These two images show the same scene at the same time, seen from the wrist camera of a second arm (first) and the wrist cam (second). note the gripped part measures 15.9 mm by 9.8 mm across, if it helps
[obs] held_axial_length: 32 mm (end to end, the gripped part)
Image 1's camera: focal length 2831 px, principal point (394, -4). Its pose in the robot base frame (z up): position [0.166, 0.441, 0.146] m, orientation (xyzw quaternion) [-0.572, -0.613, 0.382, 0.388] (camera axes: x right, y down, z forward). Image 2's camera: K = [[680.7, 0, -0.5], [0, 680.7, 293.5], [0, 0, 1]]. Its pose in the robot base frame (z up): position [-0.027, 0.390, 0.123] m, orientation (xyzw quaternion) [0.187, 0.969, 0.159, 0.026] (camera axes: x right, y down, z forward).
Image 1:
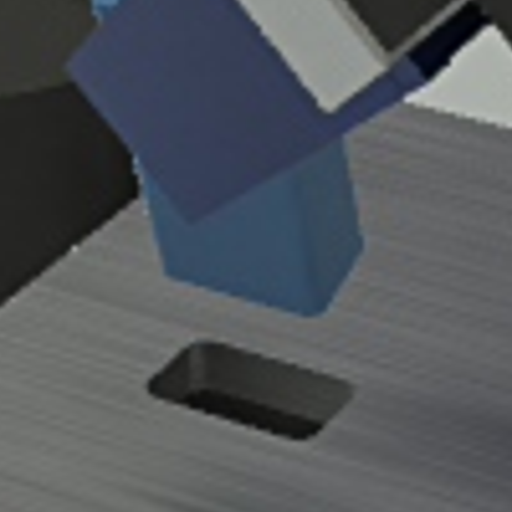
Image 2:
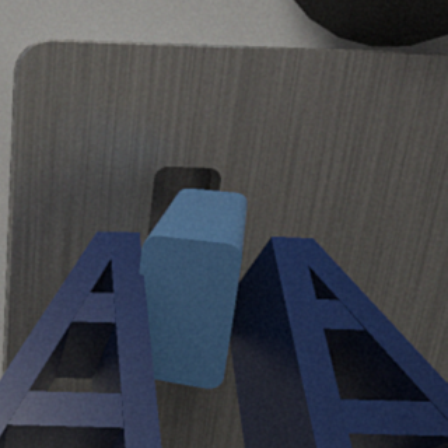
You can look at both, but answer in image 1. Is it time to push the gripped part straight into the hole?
Not yet. Tilt the gripped part's rear end 9 degrees right and 18 degrees farther from the camera, pivoting on its tip. Move the gripped part 0.7 mm left and 0.6 mm farther from the camera. Then slide it straight in.
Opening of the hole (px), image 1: (251, 388)
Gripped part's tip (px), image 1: (262, 256)
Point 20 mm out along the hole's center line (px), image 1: (255, 187)
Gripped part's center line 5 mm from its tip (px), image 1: (253, 216)
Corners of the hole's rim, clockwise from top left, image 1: (135, 391), (198, 335), (365, 385), (307, 445)
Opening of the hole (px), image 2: (182, 218)
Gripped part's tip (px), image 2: (205, 244)
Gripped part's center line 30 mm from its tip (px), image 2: (185, 307)
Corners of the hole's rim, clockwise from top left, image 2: (155, 166), (222, 168), (209, 269), (144, 267)
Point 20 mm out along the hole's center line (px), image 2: (221, 250)
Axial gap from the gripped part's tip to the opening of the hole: 13.6 mm
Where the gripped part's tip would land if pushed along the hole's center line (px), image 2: (181, 224)
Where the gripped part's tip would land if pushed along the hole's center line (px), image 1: (259, 392)
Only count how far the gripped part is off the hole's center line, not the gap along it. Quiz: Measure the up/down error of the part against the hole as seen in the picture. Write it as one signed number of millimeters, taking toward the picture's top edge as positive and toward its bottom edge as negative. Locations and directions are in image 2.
-0.9 mm
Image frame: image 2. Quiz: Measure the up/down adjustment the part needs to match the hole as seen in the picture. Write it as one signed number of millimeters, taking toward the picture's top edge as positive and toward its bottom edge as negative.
+0.9 mm
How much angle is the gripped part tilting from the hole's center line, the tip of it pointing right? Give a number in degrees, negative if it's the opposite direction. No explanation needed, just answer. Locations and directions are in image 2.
21
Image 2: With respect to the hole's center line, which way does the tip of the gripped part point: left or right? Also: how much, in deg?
Right, 21 degrees
